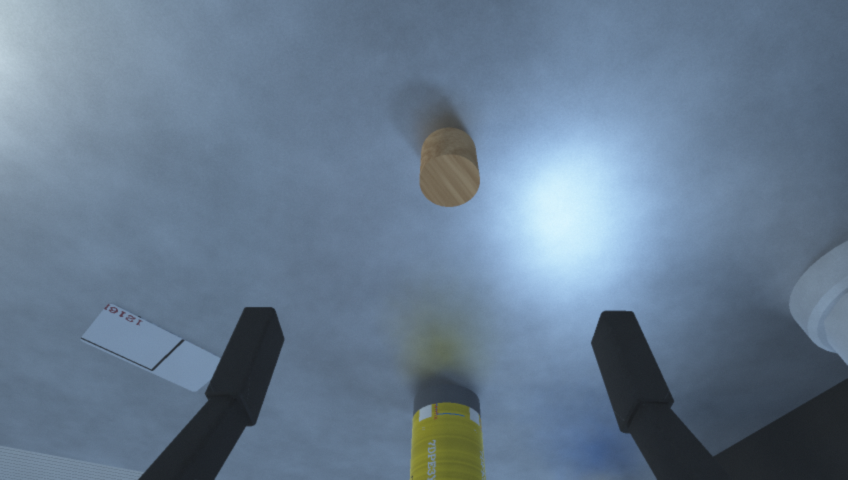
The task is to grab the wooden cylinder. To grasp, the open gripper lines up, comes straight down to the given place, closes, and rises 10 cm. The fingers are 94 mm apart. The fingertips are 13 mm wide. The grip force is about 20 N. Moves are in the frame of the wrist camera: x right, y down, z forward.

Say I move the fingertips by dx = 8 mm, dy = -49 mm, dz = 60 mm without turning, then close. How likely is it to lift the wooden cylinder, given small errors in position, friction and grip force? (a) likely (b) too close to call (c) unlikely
b

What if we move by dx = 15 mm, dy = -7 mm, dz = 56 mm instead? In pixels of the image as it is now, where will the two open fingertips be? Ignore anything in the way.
(356, 283) and (578, 285)

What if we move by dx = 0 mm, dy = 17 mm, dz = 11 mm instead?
(291, 368) and (583, 372)

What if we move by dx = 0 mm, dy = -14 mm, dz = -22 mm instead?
(251, 283) and (630, 286)

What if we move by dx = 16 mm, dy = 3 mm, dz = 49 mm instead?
(357, 307) and (588, 310)
